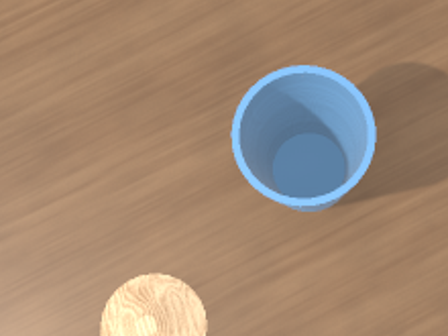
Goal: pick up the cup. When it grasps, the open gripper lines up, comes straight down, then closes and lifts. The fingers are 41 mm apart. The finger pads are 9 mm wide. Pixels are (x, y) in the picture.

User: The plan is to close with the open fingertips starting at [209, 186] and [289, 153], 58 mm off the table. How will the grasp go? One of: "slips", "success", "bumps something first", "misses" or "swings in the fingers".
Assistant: success
